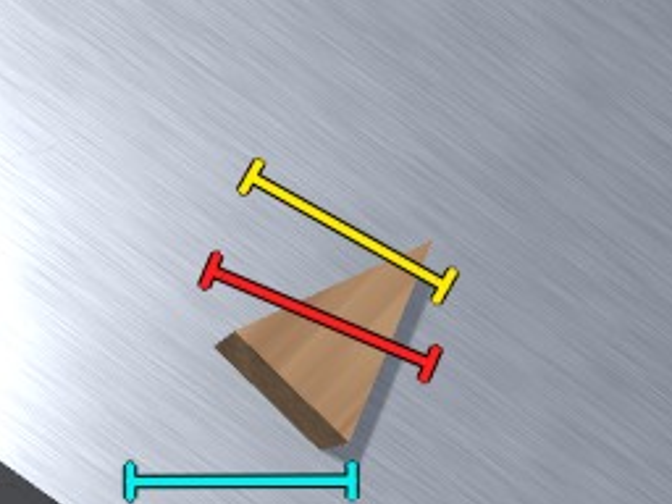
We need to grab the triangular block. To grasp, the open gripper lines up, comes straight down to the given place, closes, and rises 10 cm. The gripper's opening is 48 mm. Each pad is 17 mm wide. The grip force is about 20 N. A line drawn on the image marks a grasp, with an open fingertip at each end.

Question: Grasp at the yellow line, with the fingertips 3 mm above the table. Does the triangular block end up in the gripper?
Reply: Yes
